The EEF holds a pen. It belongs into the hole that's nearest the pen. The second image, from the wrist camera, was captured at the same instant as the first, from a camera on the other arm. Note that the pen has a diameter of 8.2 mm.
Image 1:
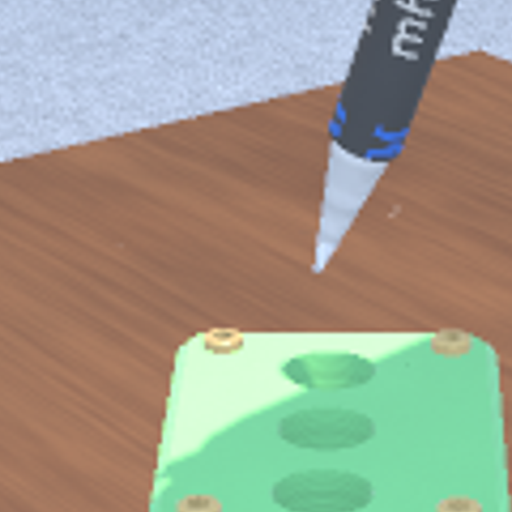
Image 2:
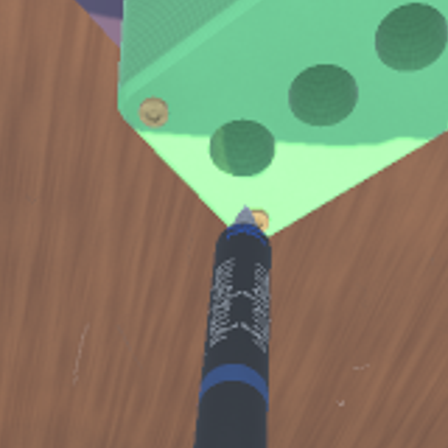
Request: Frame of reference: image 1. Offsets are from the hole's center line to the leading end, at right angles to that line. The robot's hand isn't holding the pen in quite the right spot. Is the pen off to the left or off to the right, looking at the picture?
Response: It's off to the left.

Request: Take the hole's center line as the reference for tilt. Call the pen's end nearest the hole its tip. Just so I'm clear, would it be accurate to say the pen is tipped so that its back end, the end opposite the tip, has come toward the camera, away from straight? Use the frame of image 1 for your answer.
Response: Yes

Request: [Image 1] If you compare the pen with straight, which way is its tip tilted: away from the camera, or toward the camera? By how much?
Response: Away from the camera, 12 degrees

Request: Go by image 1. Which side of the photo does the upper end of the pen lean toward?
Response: The right.

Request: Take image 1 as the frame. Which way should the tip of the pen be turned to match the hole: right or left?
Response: Right
